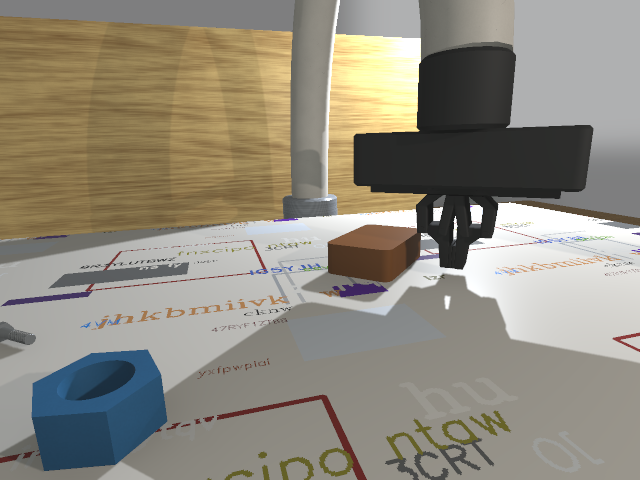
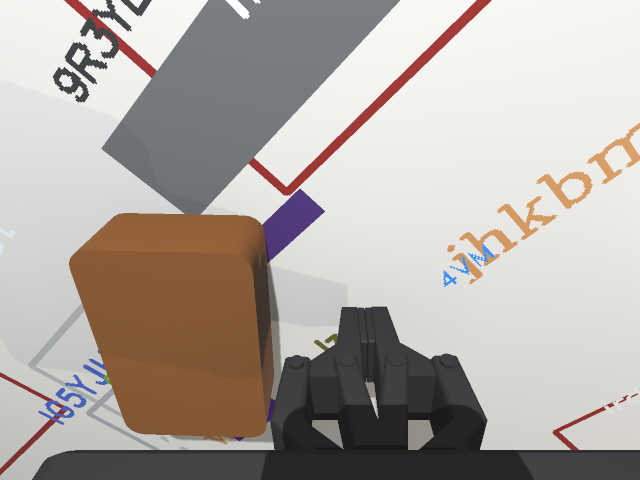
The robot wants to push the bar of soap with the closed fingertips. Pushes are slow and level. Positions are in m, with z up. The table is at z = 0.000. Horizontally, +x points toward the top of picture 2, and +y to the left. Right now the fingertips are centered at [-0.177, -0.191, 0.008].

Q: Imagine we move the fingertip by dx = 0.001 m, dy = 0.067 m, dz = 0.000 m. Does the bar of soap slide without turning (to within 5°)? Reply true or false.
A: true
